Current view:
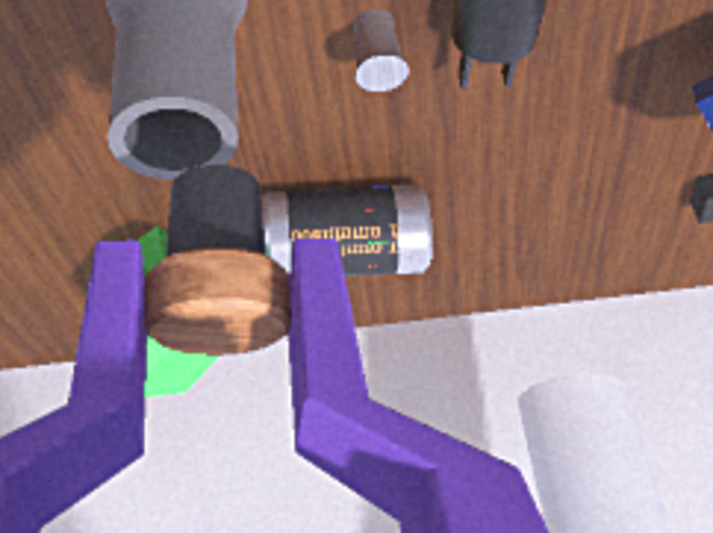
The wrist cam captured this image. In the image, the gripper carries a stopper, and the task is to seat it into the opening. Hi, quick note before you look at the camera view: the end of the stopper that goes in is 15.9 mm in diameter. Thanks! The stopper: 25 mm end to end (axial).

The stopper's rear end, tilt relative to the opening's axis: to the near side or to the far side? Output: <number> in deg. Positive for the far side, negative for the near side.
+7
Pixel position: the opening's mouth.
x=173, y=140
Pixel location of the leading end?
x=215, y=187
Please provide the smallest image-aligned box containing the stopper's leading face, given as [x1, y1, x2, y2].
[171, 165, 258, 208]
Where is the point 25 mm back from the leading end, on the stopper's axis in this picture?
x=218, y=332
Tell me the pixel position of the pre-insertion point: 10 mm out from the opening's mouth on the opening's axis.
x=172, y=188
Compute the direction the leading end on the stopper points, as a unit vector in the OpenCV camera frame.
[-0.03, -0.87, 0.50]
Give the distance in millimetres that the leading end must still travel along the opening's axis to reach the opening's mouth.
9 mm
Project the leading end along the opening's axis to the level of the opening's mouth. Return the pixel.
x=214, y=144
